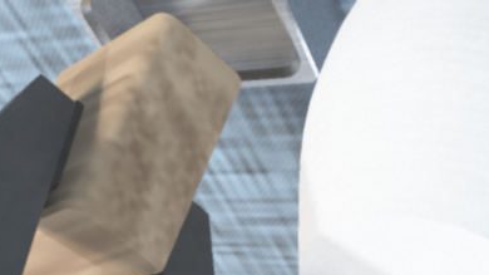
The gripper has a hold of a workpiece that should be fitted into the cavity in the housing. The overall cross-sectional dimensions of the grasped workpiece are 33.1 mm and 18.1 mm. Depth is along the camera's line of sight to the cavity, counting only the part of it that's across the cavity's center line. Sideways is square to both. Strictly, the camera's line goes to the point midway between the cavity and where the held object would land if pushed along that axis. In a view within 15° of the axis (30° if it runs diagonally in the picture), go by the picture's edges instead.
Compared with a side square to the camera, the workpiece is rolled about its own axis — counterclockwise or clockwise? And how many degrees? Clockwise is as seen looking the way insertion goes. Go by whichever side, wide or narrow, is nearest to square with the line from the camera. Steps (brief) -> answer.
Across its leading end, its midline runs from [110, 44] to [184, 108]
Square to the camera, that would run from [102, 53] to [192, 100]
So it's rolled about 22° clockwise
=> clockwise, 22 deg
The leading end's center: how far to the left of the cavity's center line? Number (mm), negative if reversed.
3.1
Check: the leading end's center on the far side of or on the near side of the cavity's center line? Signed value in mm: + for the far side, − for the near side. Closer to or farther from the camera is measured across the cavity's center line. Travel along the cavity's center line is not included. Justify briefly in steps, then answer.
Leading end at [148, 77], cavity at [189, 36]
Gap along the axis ≈ 9.0 mm
Pushed straight in, it lands at [166, 39]
Its miss has a component of 13.1 px to the far side
Scale that way ≈ 3.95 px/mm
Offset = 13.1 / 3.95 = 3.3 mm
=> 3.3
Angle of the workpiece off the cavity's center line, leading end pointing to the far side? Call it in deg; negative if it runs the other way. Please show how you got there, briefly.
If it were straight, the workpiece would be seen about 52° from end-on
It's seen about 55° from end-on
Its back end leans 55 - 52 = 3° to the far side, so its leading end points to the near side
=> -3
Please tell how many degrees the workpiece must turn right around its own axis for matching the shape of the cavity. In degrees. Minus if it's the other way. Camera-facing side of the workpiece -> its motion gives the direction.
22
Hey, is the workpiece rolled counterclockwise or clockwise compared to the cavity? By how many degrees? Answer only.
counterclockwise, 22 deg
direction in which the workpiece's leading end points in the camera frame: [0.31, -0.85, 0.42]
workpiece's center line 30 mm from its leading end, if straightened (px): [79, 218]
